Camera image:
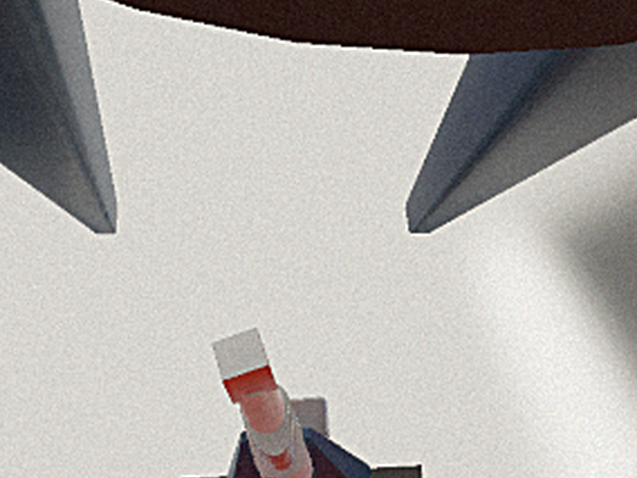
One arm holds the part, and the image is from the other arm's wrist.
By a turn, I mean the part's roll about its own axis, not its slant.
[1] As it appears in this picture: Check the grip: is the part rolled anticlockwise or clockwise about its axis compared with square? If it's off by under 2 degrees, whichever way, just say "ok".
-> Anticlockwise
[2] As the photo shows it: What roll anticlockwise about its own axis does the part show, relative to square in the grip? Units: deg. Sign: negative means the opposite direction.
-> 16
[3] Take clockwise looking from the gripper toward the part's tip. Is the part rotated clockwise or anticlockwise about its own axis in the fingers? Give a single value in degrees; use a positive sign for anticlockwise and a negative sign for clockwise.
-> -16
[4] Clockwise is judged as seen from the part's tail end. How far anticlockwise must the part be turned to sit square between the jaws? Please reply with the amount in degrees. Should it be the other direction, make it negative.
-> 16
